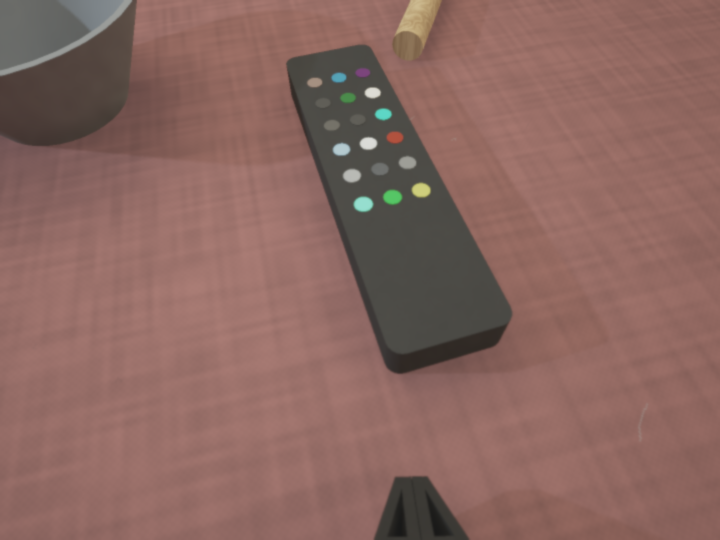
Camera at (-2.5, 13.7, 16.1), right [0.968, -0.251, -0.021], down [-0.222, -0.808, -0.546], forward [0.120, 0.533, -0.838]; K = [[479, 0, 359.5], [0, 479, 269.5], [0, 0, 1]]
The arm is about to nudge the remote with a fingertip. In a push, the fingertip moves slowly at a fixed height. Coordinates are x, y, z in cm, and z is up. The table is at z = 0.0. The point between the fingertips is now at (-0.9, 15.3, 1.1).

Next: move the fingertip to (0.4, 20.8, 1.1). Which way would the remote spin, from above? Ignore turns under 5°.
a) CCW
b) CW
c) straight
c
